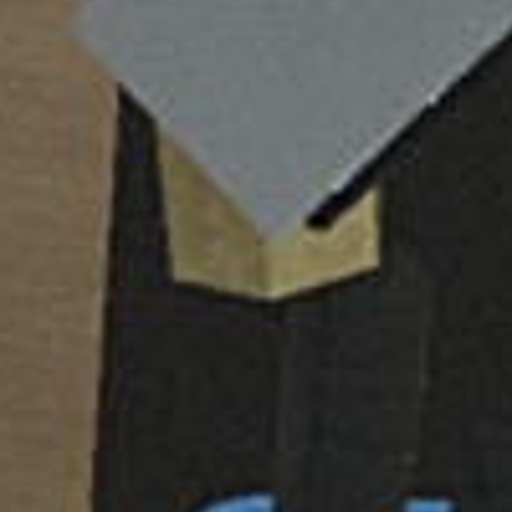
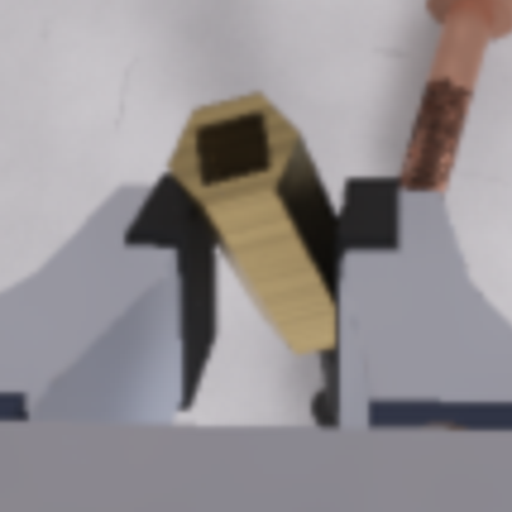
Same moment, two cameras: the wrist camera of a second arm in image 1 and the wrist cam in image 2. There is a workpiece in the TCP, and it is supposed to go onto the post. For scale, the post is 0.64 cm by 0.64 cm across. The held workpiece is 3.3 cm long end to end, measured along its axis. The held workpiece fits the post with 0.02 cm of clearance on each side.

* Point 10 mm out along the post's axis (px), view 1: x=380, y=88
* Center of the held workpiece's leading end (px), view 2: x=317, y=306
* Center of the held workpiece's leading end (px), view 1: x=278, y=247
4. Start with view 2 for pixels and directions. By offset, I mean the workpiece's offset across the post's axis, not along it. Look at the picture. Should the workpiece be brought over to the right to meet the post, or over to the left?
right
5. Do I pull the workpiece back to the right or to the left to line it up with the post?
right
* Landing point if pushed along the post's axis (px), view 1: x=276, y=272
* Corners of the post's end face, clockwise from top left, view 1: x=292, y=244, x=399, y=242, x=434, y=280, x=324, y=282
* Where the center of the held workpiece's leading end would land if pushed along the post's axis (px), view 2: x=318, y=310
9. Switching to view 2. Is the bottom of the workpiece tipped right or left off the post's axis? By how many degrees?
Right, 10°
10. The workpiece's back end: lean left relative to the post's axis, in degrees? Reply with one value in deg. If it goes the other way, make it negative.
10
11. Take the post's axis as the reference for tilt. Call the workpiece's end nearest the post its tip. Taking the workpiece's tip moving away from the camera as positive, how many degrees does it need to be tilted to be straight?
9°
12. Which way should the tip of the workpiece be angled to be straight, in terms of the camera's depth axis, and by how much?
Away from the camera, 9°
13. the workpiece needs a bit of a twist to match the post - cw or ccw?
ccw
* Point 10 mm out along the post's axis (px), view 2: x=350, y=315
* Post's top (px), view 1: x=362, y=262
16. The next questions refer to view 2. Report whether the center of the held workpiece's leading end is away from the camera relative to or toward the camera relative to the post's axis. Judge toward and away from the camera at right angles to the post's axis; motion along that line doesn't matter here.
Away
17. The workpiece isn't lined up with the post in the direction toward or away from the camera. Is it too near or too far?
Too far
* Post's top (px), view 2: x=353, y=344
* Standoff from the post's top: 1.5 mm
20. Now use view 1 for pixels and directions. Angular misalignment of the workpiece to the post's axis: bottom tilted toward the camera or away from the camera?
Away
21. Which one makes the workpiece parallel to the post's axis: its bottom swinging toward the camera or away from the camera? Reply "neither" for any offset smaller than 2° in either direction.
Toward
